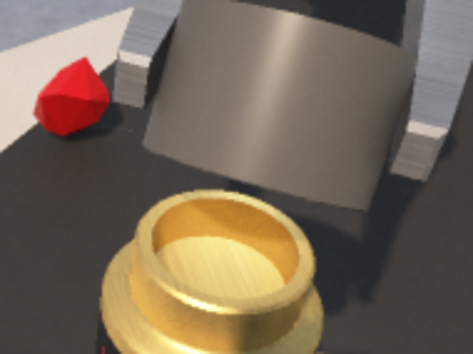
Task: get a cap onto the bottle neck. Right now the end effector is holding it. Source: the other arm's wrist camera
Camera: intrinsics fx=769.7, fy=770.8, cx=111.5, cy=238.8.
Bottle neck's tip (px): (225, 244)
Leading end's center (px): (252, 177)
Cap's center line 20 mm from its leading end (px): (289, 56)
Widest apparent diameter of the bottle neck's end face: 176 px
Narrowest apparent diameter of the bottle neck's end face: 114 px
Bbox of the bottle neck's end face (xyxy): [139, 190, 312, 308]
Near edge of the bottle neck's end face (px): (210, 304)
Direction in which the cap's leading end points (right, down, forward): [-0.26, 0.95, 0.18]
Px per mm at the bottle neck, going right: 5.8
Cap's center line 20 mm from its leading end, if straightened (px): (279, 69)
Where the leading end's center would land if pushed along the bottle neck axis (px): (236, 240)
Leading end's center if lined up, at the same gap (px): (240, 181)

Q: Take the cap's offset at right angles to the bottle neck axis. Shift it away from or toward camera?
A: Toward

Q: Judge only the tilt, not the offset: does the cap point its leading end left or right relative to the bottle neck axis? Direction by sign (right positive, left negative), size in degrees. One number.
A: -3

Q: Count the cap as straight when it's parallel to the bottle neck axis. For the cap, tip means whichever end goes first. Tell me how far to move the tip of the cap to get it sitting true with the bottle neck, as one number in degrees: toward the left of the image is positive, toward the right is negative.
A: -3°

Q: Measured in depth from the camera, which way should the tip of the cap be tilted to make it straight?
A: Away from the camera

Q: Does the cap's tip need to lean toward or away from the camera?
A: It needs to lean away from the camera.
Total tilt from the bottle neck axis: 32 degrees
